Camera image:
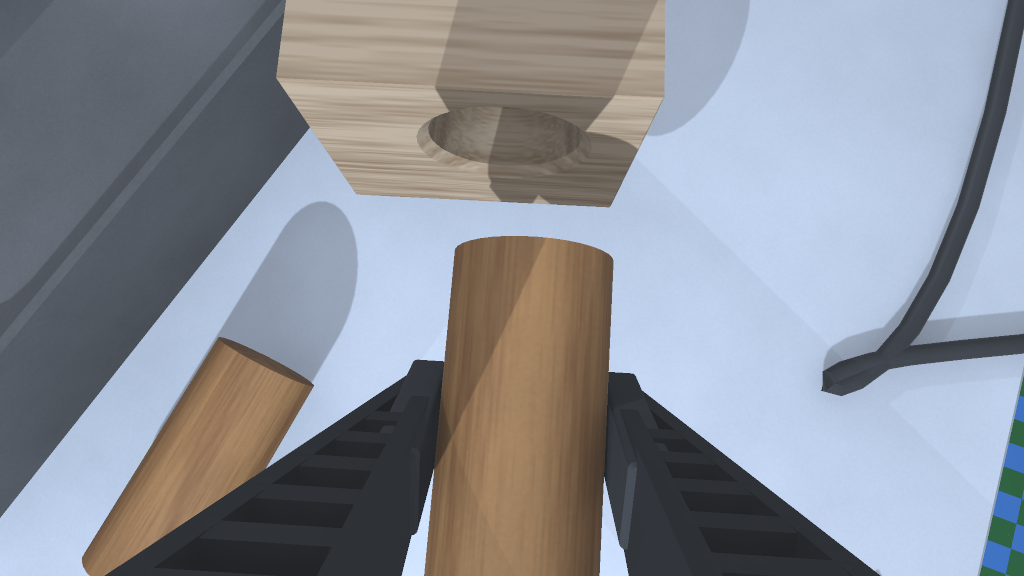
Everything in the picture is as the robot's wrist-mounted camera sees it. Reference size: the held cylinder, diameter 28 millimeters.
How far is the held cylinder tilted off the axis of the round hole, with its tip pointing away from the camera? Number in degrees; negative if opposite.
1
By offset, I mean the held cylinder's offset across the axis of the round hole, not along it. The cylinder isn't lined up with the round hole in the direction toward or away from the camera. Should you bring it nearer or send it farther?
Farther
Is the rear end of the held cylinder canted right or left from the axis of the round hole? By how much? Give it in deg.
1° left
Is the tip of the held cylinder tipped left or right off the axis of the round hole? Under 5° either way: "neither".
neither
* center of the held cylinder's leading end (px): [533, 258]
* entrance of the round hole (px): [504, 146]
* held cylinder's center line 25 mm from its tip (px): [523, 401]
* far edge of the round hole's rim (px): [504, 174]
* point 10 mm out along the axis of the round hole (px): [501, 196]
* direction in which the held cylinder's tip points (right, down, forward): [0.07, -0.98, 0.20]
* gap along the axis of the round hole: 22.7 mm
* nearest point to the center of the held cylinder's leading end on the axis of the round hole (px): [497, 262]
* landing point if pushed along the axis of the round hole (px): [539, 138]
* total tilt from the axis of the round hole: 1°
